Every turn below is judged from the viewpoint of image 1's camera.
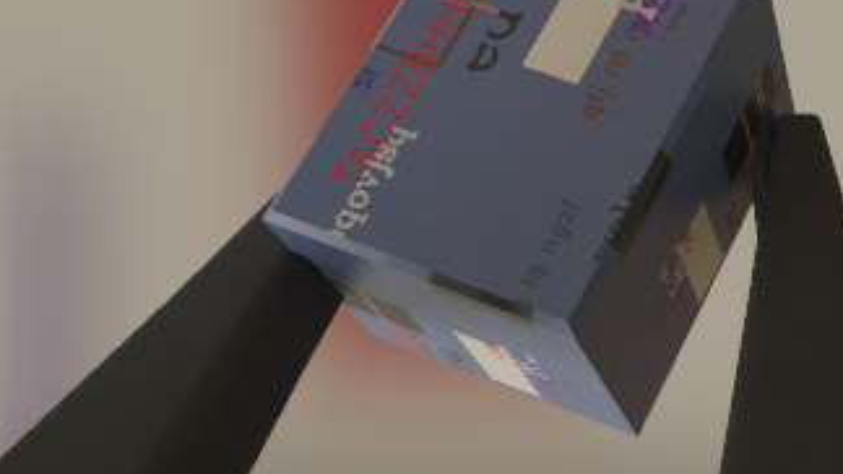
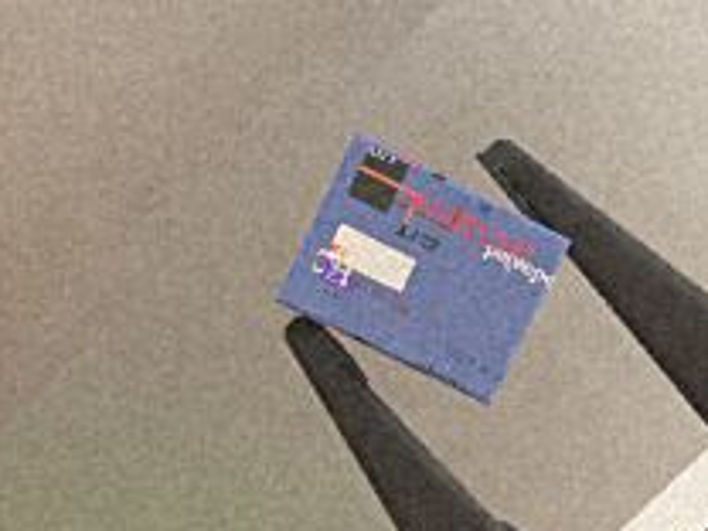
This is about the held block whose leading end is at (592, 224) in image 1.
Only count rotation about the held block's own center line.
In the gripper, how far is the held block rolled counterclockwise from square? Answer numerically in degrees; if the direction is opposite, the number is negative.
-22.7
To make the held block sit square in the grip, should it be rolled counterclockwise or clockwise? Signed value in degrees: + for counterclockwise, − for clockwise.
22.7
